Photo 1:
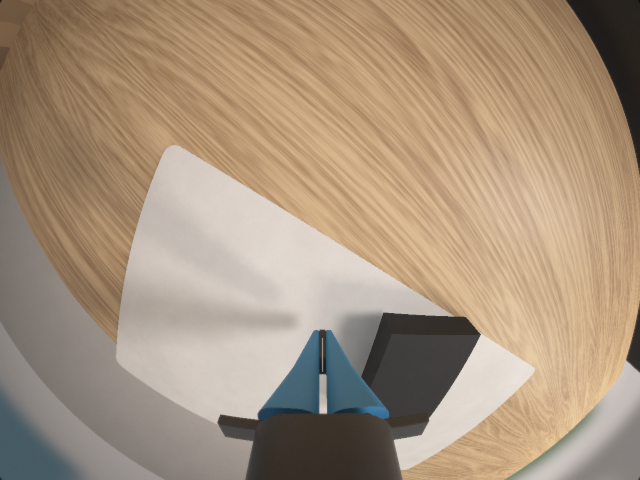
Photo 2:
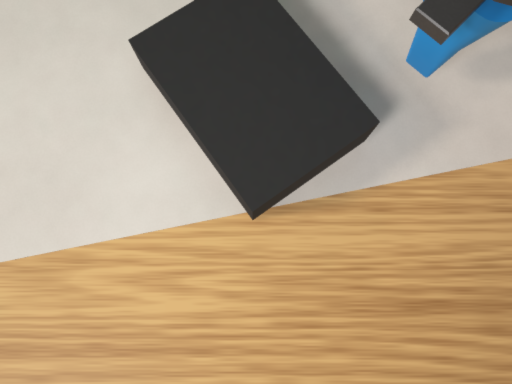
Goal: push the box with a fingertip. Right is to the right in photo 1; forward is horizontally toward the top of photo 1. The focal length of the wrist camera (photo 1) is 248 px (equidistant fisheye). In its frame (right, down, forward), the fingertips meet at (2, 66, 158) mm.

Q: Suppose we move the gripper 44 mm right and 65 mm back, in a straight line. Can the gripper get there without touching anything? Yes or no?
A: No
